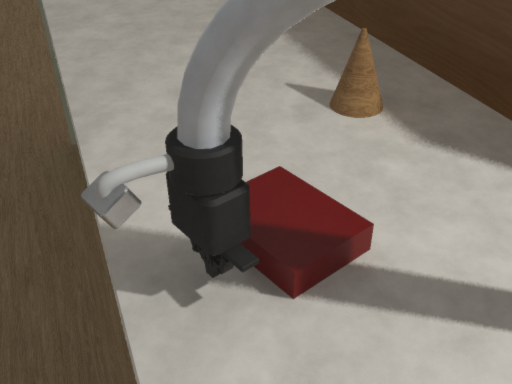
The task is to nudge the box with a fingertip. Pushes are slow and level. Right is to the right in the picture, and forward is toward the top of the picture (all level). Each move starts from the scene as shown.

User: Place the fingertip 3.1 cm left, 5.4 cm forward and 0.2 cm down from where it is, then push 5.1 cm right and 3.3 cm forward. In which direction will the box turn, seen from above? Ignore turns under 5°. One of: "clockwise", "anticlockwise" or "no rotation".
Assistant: clockwise

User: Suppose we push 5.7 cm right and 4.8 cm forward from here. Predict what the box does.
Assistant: It slides along with almost no turn.

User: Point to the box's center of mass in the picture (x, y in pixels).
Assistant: (285, 225)

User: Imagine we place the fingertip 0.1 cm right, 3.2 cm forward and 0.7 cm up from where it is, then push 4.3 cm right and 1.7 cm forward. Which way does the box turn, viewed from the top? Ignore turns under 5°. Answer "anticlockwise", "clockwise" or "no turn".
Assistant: no turn

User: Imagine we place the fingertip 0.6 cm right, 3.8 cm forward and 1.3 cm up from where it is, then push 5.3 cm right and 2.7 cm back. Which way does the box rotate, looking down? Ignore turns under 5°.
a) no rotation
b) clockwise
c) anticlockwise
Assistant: c

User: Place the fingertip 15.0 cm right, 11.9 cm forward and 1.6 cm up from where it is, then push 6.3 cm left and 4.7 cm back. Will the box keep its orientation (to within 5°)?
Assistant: Yes

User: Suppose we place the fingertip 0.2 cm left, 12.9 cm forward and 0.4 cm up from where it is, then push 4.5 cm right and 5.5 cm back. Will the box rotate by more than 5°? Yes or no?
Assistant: Yes

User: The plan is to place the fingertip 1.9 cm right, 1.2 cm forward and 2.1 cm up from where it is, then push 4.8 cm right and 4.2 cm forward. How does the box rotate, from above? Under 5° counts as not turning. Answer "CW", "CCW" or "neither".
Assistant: neither

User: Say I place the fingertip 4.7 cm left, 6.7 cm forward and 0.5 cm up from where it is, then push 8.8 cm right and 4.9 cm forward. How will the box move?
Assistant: It slides, and turns clockwise by about 35° (seen from above).
